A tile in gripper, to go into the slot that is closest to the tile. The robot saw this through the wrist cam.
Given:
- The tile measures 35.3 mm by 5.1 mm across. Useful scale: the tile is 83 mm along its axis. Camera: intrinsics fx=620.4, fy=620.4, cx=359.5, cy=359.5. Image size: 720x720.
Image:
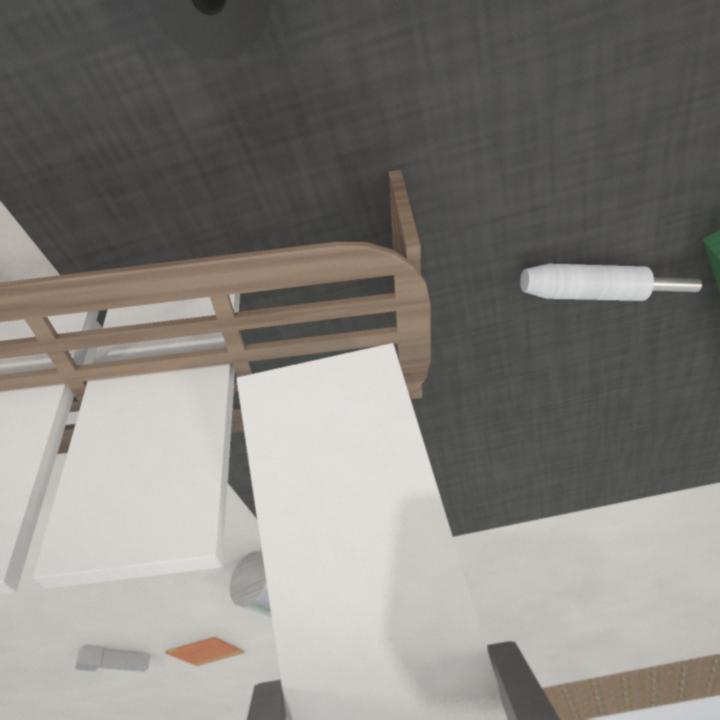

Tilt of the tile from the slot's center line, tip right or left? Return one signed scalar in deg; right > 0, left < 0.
-8
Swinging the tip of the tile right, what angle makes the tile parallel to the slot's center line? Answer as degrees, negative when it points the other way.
8
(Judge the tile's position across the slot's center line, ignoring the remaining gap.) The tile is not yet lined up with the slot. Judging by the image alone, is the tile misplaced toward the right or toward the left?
Toward the left
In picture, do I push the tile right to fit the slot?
Yes
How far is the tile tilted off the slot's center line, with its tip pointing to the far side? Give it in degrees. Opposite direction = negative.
-12
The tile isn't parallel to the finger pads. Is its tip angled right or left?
left
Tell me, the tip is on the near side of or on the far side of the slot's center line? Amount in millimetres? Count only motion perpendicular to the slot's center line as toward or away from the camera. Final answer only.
0.2 mm to the far side
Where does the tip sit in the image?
(316, 365)
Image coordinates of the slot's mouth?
(319, 331)
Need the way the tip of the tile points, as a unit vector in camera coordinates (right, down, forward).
[-0.23, -0.83, 0.50]
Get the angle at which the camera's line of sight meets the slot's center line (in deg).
44
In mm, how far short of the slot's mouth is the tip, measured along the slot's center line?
10.9 mm
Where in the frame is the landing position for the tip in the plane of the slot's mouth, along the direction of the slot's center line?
(314, 331)
